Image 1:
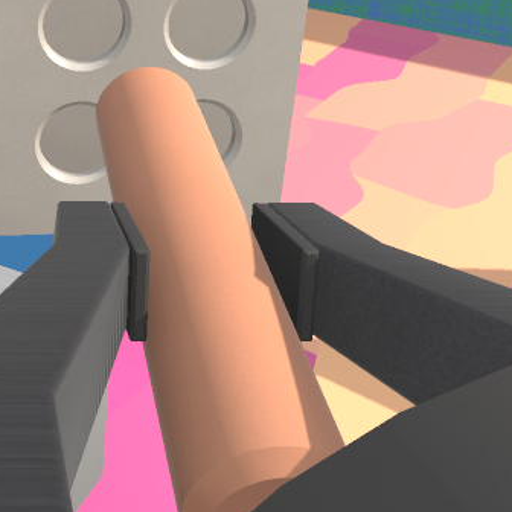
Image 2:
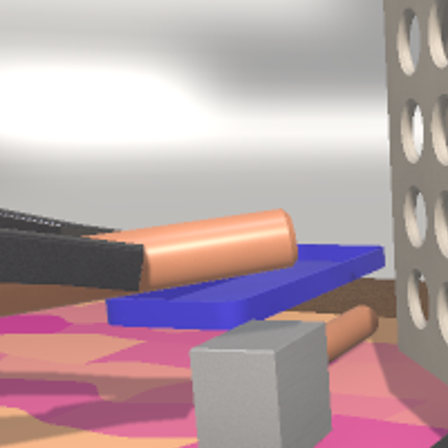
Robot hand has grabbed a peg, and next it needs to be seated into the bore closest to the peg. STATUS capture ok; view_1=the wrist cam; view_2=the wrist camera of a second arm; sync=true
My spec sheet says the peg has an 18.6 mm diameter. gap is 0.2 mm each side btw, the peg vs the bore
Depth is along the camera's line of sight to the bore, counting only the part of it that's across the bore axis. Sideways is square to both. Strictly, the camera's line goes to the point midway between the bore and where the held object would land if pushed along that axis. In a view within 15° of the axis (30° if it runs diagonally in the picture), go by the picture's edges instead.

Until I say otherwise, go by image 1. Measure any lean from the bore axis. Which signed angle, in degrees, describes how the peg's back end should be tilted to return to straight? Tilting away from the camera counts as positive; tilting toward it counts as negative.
-3.0°
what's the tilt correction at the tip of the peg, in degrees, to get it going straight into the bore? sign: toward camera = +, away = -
-3.0°
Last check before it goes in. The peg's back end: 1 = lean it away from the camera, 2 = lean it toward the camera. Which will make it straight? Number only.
2
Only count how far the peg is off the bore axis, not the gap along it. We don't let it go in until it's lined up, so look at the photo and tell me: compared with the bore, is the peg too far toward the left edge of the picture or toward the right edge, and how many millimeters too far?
Toward the right edge, 2 mm
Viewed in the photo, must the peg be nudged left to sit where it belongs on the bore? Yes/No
Yes
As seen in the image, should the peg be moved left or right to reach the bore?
Left
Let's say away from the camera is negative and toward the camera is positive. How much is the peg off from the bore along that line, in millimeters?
-5 mm
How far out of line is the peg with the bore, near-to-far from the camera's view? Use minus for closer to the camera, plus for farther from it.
+5 mm
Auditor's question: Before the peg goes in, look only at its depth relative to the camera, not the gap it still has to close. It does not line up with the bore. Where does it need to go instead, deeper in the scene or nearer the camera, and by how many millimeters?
Nearer the camera, 5 mm
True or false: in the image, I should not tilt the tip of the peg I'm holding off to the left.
False
